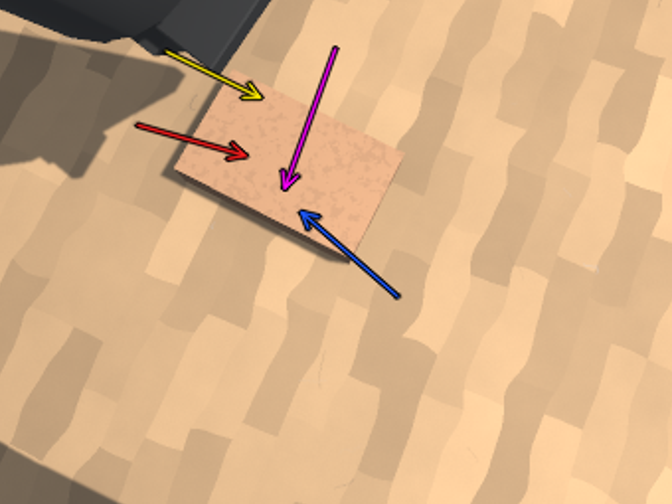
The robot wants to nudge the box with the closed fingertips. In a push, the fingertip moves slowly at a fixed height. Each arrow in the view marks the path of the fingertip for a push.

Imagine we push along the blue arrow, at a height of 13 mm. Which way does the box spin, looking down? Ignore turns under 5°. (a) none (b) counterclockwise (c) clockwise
c
